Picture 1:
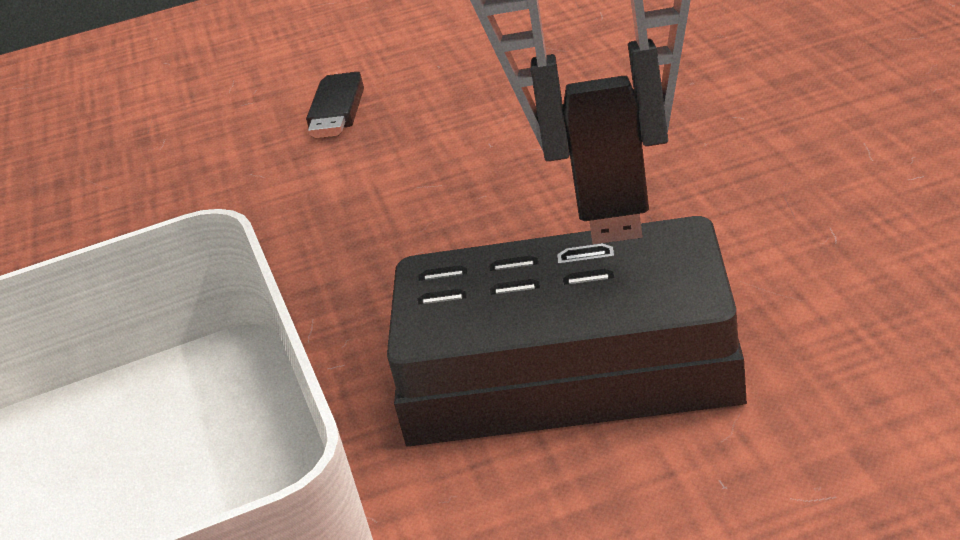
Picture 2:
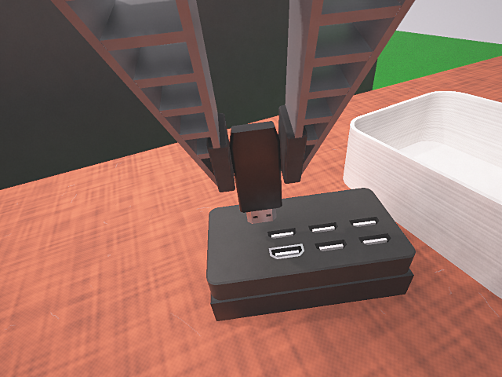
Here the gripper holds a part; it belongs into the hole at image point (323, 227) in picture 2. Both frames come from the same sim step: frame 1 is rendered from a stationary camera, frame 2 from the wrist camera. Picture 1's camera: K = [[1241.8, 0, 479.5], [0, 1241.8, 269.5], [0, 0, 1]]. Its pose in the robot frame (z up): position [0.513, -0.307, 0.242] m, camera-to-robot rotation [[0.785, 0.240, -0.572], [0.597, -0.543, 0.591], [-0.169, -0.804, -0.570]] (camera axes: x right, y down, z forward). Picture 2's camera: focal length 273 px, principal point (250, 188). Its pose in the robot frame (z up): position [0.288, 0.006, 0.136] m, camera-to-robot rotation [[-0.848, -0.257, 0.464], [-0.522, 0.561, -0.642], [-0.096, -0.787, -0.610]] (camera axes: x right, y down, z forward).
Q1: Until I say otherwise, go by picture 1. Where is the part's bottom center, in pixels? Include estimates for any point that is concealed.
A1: (616, 237)
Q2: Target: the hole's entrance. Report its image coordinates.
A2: (514, 286)
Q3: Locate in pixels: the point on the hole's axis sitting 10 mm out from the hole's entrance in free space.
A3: (509, 258)
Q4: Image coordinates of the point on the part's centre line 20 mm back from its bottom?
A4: (609, 177)
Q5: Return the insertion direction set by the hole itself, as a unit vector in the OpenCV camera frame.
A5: [0.17, 0.80, 0.57]
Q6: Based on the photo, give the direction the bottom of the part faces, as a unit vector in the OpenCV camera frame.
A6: [0.17, 0.80, 0.57]
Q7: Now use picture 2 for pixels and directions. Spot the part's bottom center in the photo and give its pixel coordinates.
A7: (262, 219)
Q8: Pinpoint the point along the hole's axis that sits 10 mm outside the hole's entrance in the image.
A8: (325, 213)
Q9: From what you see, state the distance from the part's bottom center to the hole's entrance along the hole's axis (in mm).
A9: 12
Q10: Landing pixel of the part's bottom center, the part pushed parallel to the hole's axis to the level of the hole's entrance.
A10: (263, 236)
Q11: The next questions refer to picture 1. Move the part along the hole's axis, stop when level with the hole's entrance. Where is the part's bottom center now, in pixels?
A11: (621, 271)
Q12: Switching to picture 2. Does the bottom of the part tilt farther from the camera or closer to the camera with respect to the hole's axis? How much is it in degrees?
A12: 0 degrees
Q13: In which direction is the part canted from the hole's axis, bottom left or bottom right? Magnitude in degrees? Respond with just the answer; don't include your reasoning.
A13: 0 degrees
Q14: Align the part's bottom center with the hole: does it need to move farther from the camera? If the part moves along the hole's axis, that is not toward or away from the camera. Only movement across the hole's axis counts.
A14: yes
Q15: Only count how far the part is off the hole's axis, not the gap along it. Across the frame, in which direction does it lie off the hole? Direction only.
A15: left
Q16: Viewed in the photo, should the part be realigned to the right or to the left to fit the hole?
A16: Right
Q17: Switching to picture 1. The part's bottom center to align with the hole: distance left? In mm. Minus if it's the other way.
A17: +31
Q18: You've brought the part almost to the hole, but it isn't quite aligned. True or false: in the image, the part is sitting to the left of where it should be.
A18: False
